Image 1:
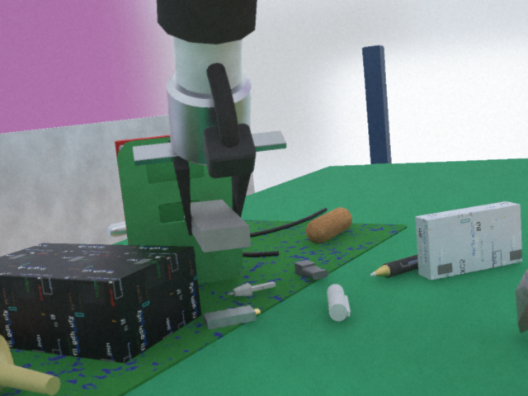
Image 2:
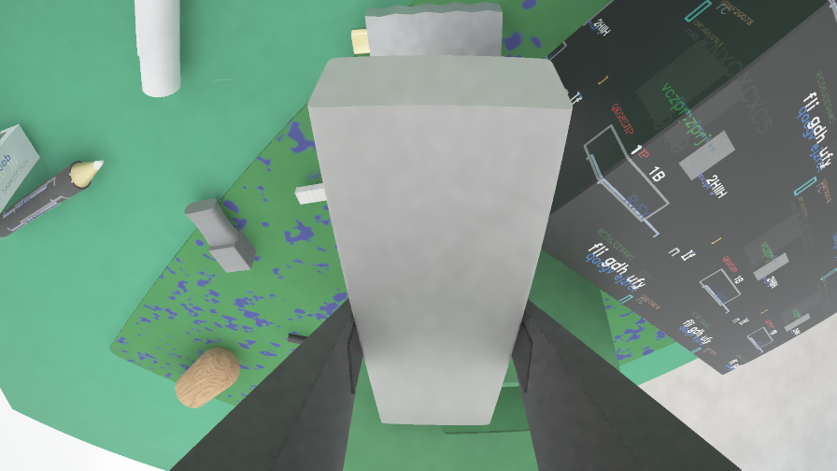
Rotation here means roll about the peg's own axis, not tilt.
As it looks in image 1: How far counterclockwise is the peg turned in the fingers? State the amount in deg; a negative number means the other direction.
-1.6
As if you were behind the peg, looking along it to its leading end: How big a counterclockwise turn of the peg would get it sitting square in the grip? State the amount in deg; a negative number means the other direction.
1.6
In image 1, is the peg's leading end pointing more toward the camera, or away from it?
away
